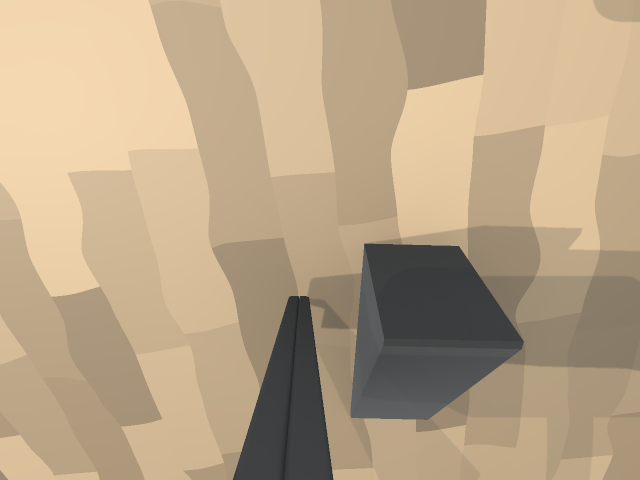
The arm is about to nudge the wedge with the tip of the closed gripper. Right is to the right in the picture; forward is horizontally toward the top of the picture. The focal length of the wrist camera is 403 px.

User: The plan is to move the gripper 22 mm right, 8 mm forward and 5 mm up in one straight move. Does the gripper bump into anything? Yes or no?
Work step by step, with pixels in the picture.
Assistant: Path of the gripper's tip: (299, 305) to (372, 292)
Height above the table: 7 mm to 12 mm
After 15 mm, a finger hits the wedge at (376, 361).
Answer: Yes

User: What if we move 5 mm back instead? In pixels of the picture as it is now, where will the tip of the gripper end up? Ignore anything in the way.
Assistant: (299, 318)

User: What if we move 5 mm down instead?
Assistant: (300, 296)
